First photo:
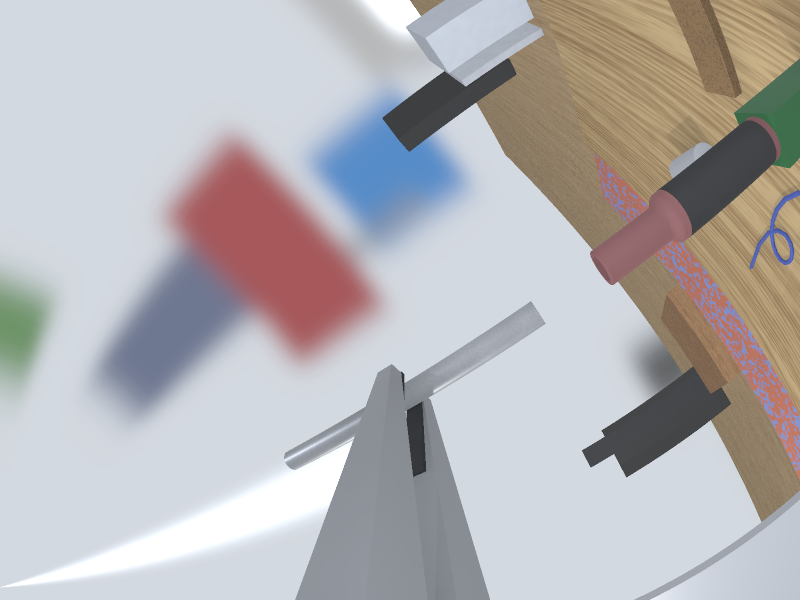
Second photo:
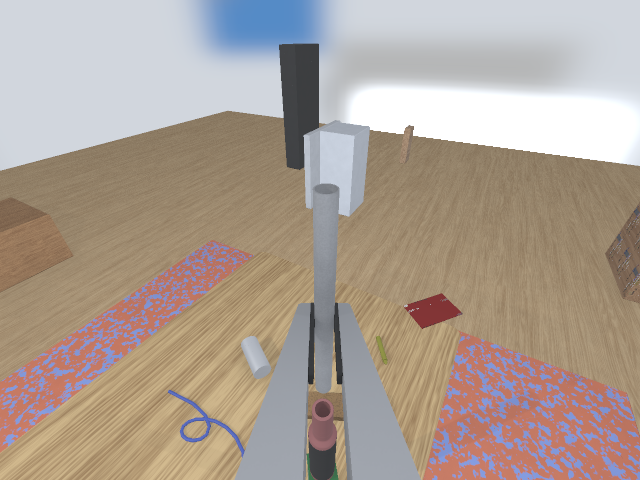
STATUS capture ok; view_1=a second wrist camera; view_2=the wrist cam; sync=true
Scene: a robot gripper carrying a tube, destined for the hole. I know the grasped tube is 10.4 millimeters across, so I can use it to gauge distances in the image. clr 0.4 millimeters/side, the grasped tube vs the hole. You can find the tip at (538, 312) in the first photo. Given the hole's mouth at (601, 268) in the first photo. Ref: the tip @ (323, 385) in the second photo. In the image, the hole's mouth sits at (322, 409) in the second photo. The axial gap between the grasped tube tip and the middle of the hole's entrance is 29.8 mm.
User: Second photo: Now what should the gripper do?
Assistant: It's lined up and straight, so guide it straight in.
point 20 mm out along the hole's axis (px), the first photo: (559, 298)
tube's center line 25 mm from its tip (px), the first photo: (484, 347)
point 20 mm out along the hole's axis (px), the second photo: (322, 393)
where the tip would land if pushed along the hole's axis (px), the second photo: (323, 408)
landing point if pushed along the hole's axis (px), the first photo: (600, 268)
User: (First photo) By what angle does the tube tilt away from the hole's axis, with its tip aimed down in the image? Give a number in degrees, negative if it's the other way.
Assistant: 0
